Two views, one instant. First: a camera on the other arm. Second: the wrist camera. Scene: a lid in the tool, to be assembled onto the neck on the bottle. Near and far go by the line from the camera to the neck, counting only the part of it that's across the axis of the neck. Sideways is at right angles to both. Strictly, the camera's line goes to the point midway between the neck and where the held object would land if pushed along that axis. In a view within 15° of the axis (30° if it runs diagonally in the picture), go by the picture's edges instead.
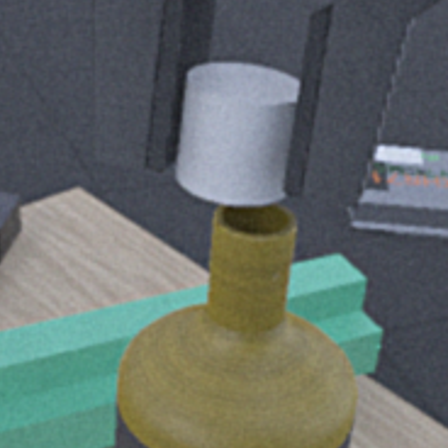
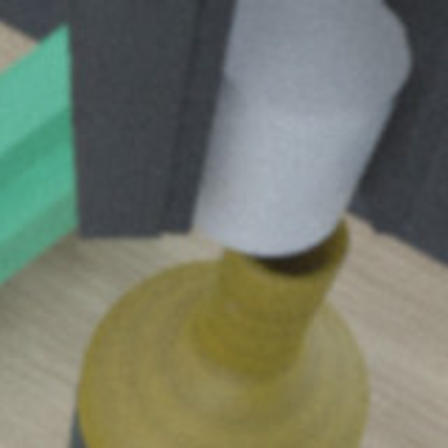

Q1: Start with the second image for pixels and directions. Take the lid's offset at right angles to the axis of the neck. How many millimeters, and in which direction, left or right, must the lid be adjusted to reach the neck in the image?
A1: 3.9 mm, right
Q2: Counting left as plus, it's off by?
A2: 3.9 mm
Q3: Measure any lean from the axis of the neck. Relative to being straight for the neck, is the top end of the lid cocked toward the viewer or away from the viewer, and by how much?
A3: Away from the viewer, 6°
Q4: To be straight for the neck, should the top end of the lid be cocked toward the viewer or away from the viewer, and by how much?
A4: Toward the viewer, 6°
